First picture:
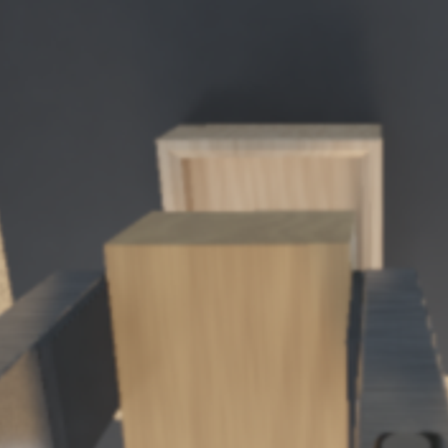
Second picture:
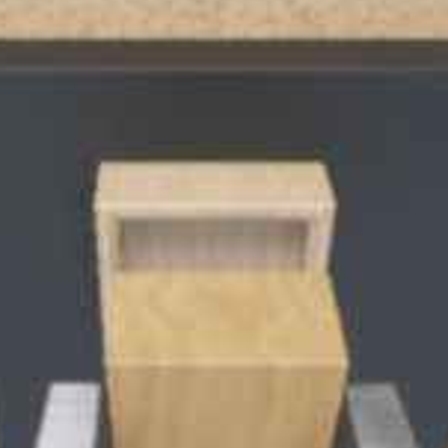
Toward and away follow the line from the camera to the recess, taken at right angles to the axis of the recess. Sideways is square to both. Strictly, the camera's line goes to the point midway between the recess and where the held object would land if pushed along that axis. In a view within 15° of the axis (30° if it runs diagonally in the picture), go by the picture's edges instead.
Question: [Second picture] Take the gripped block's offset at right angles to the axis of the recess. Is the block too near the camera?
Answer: Yes
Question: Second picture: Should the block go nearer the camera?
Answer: No
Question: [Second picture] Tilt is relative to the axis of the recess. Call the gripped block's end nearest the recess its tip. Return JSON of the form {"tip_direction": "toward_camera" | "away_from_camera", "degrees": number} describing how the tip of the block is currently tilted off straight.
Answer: {"tip_direction": "toward_camera", "degrees": 3.5}
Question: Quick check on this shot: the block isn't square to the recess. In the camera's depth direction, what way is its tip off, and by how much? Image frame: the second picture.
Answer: Toward the camera, 3.5°
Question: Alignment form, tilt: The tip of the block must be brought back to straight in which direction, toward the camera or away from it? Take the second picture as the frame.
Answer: The tip must be brought back 3.5° away from the camera.
